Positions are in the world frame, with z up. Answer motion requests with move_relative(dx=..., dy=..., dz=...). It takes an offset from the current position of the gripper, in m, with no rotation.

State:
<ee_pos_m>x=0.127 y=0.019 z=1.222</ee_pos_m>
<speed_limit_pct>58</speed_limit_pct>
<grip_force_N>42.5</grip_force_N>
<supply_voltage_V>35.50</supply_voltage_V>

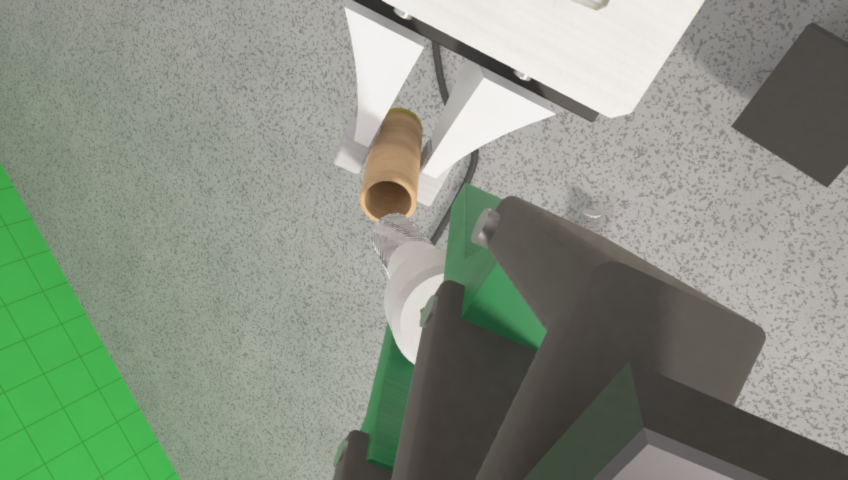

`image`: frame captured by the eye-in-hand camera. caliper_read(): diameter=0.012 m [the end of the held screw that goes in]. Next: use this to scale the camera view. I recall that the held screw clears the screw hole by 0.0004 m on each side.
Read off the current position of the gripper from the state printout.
x=0.127 y=0.019 z=1.222
